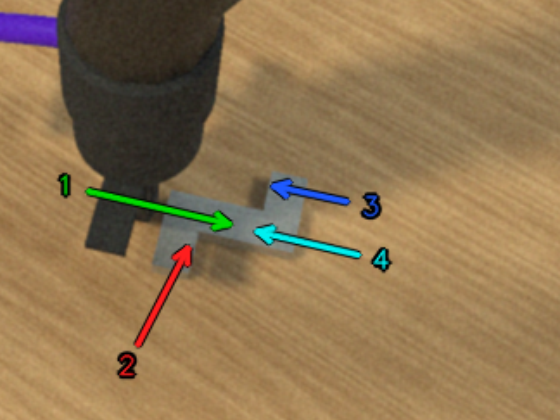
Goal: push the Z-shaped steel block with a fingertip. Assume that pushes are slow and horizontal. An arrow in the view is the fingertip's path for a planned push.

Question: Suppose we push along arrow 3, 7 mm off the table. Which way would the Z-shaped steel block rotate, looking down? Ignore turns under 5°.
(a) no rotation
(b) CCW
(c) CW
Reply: b
